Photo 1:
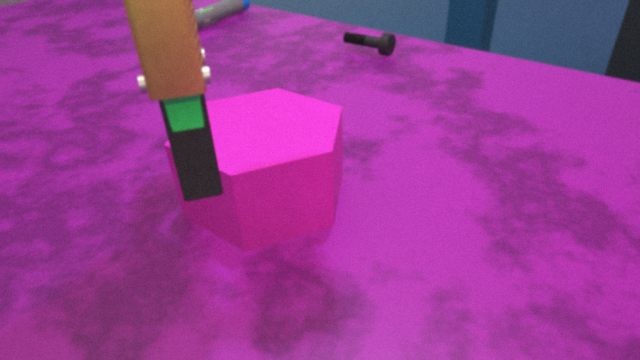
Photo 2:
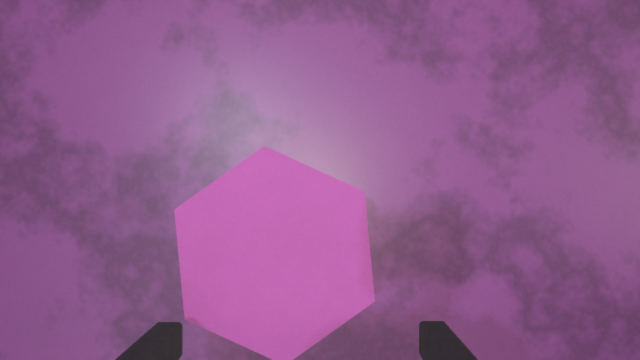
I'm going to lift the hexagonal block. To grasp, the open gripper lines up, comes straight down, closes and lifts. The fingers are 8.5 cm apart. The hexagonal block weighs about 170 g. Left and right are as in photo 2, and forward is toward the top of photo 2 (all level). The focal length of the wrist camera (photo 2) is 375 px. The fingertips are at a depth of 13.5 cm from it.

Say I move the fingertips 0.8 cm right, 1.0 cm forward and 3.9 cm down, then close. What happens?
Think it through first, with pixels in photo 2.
Open fingertips: (231, 282) and (414, 281)
Their height above the table: 0.9 cm
Way in: a finger hits the hexagonal block at (189, 317).
Answer: A finger hits the hexagonal block on the way in.

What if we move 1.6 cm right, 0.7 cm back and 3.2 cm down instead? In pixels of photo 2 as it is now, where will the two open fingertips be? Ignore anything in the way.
(244, 324) and (435, 323)

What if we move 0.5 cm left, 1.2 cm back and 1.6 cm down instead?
(184, 352) and (394, 351)

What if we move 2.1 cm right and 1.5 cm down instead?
(248, 324) and (460, 323)
